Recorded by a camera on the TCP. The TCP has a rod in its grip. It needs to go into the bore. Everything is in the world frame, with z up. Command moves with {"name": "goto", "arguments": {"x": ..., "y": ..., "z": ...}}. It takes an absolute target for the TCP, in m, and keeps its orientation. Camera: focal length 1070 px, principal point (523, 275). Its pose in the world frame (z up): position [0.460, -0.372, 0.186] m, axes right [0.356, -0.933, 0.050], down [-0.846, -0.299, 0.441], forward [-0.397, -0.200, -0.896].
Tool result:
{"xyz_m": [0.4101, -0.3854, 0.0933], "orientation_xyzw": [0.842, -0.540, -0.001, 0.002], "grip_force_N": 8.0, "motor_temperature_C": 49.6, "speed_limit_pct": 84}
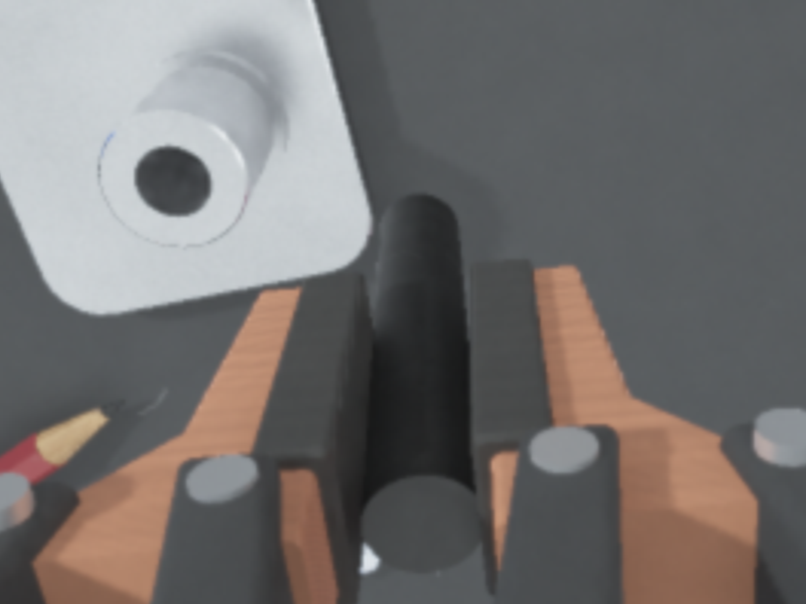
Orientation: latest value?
[0.842, -0.540, -0.001, 0.002]
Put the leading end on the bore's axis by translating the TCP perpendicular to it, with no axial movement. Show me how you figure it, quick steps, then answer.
Now at [0.4101, -0.3854, 0.0933]
Move by [-0.0180, 0.0332, 0.0000]
x: 0.4101 - 0.0180 = 0.3921
y: -0.3854 + 0.0332 = -0.3522
z: 0.0933 + 0.0000 = 0.0933
Answer: {"name": "goto", "arguments": {"x": 0.3921, "y": -0.3522, "z": 0.0933}}
